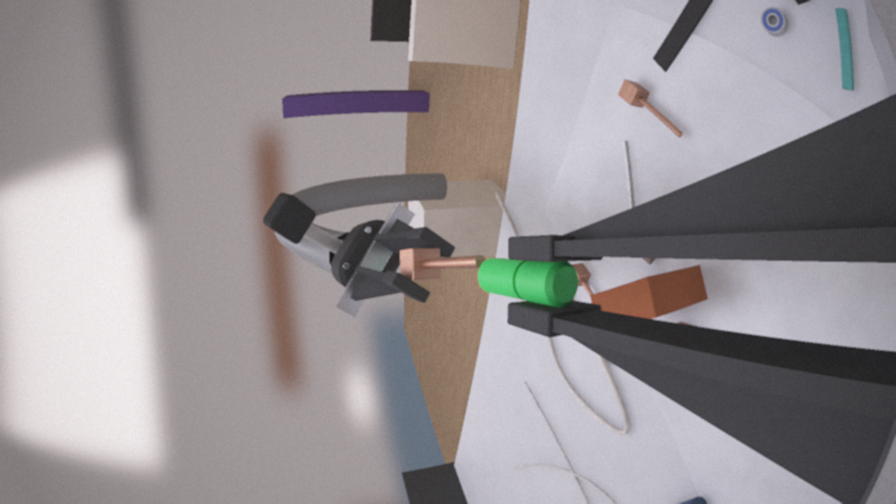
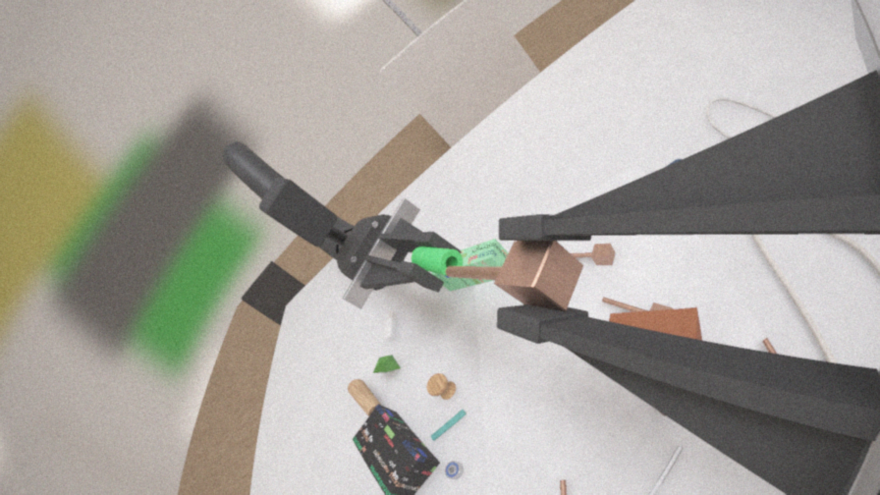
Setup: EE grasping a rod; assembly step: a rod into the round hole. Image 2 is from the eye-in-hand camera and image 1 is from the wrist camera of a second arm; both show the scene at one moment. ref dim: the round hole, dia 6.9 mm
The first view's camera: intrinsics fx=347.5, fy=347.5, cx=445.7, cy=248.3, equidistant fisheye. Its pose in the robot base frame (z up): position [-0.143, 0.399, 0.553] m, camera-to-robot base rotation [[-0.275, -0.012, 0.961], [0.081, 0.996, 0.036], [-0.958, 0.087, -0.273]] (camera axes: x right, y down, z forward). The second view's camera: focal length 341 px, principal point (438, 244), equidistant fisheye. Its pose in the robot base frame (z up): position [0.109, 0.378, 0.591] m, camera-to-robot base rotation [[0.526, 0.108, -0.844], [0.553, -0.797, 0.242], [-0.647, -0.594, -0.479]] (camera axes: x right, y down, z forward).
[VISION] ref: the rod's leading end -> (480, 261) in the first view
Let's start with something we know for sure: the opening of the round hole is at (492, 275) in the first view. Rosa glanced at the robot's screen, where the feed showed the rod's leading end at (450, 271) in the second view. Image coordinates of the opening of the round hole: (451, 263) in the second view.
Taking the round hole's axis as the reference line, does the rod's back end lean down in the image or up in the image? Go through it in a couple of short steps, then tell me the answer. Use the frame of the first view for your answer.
Leading end at (480, 261)
50 mm back along its center line: (428, 264)
If it were straight, that would be at (432, 258)
The difference has a component of 6.2 px down in the image
At about 1.95 px/mm, that's 6.2 / 1.95 = 3.2 mm
Its back end leans asin(3.2 / 50) = 4° that way, so its leading end points up in the image
=> down

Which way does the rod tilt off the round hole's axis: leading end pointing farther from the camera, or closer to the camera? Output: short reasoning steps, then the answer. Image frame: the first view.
Leading end at (480, 261)
50 mm back along its center line: (428, 264)
If it were straight, that would be at (432, 258)
The difference has a component of 4.3 px closer to the camera
At about 1.82 px/mm, that's 4.3 / 1.82 = 2.4 mm
Its back end leans asin(2.4 / 50) = 3° that way, so its leading end points farther from the camera
=> farther

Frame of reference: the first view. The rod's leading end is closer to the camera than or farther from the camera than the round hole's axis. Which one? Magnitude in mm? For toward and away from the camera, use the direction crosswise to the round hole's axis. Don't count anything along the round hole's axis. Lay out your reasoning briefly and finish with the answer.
The first view: leading end at (480, 261), round hole at (492, 275)
The second view: leading end at (450, 271), round hole at (451, 263)
Let g be the gap along the axis, d the offset away from the first view's camera, and s the offset downward in the first view
s ≈ -4.8 mm
In the first view it looks 5.3 mm out along the axis: 0.53 g - 0.85 d - 0.03 s = 5.3
In the second view it looks -0.1 mm out along the axis: 0.47 g + 0.85 d + 0.25 s = -0.1
Solving: g = 6.3 mm, d = -2.2 mm
=> closer, 2.2 mm
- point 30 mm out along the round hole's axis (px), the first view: (457, 270)
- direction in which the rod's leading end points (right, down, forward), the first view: [0.45, -0.06, -0.89]
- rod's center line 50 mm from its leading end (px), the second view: (517, 274)
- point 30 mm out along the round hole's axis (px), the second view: (486, 268)
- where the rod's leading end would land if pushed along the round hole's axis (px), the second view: (444, 270)
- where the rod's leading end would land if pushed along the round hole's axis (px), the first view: (489, 262)

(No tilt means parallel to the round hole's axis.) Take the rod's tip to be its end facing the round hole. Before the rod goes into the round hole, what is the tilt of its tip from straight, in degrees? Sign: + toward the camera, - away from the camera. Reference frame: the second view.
-2°

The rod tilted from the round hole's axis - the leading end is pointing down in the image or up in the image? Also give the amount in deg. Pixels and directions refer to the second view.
down, 4°

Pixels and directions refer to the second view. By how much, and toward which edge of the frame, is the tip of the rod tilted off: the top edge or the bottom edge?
4° toward the bottom edge

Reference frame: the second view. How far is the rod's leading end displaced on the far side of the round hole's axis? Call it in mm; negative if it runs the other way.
-3.3
